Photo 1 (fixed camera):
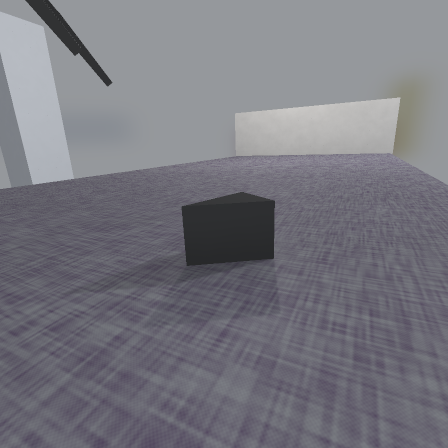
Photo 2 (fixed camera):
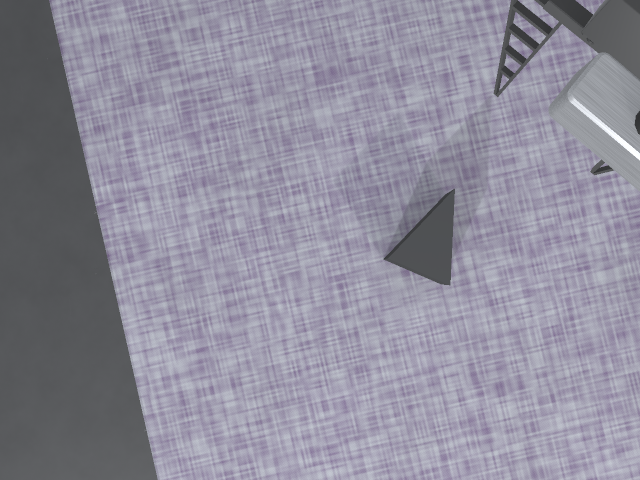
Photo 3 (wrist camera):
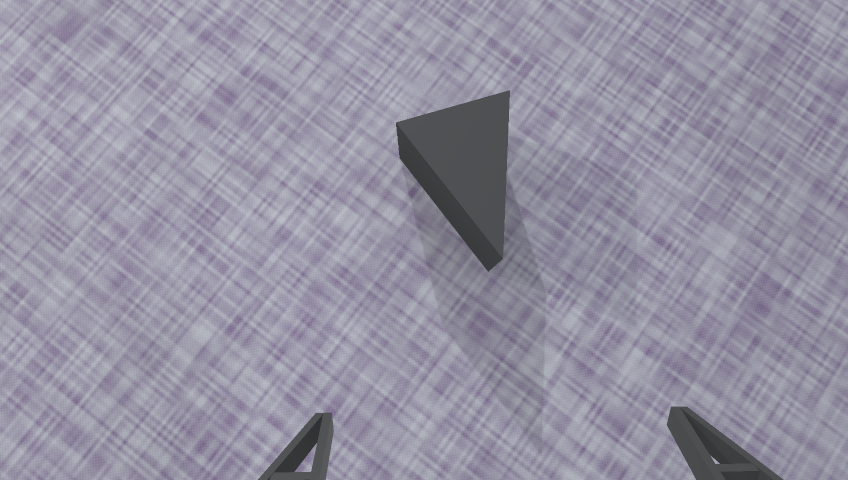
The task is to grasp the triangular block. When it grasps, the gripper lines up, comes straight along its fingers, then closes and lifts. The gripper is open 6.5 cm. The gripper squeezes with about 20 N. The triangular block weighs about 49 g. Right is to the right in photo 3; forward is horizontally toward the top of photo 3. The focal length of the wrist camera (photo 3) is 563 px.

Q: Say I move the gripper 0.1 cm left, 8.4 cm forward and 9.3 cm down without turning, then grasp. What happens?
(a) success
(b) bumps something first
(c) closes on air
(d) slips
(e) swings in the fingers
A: a

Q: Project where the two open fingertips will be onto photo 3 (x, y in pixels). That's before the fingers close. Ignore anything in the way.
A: (373, 154) and (544, 152)
